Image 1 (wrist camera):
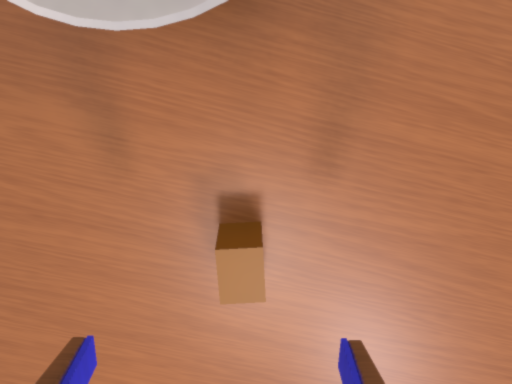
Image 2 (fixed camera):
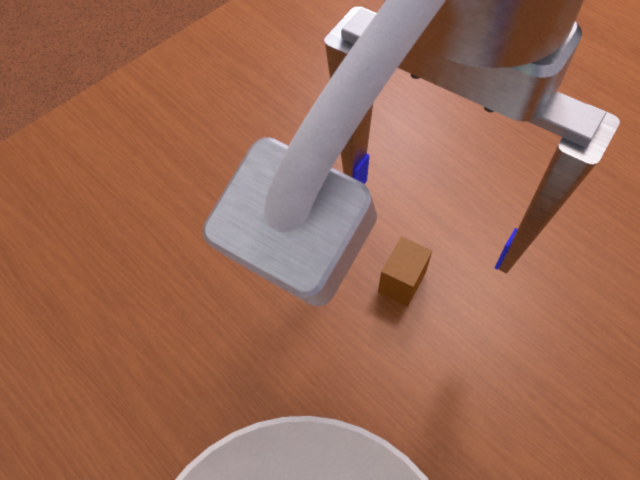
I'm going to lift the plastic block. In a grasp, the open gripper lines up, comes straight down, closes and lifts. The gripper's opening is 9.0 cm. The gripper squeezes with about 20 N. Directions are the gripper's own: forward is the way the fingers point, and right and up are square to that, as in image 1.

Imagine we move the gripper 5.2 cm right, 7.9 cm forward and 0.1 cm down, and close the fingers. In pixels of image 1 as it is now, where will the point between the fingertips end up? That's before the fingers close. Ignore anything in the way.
[324, 254]

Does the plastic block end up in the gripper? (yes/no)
no

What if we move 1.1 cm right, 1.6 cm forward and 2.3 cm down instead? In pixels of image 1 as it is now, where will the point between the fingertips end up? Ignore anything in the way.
[246, 369]
